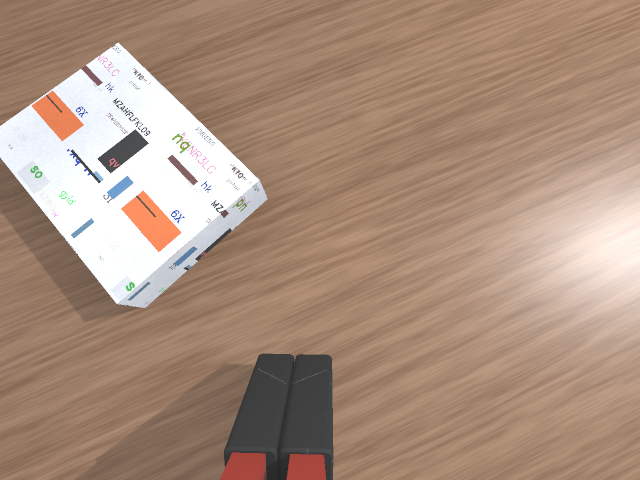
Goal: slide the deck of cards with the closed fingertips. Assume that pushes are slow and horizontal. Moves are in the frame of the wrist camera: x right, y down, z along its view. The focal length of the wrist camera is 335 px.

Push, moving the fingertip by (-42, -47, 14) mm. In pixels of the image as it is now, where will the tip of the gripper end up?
(178, 230)

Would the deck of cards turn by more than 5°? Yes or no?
No

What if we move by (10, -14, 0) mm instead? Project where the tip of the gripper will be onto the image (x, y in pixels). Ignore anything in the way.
(329, 336)
